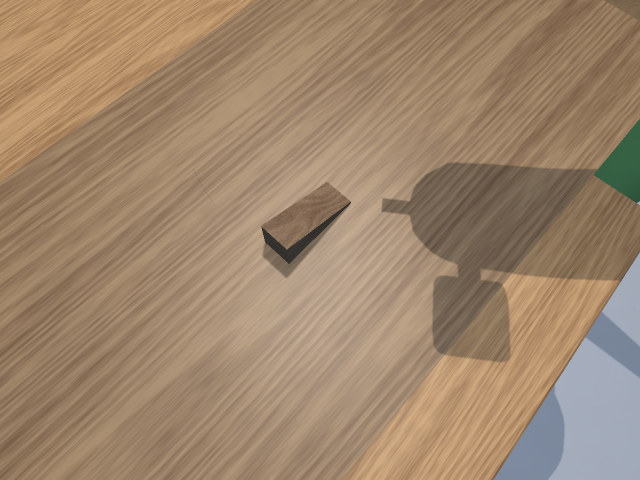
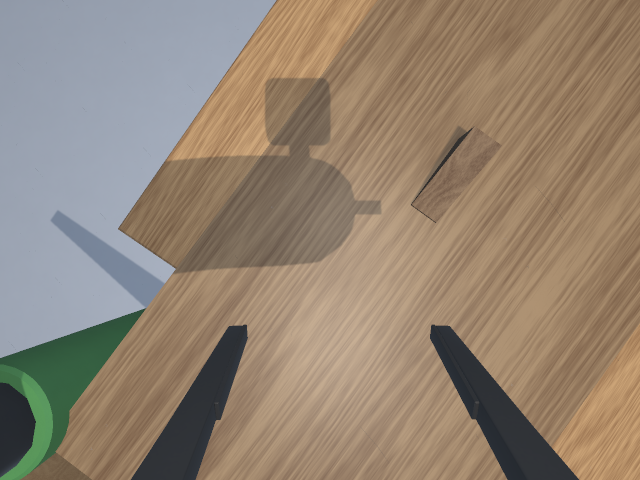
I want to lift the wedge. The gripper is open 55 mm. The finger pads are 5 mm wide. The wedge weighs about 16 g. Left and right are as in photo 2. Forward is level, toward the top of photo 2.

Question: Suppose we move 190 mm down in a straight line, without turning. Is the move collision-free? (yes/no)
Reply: no
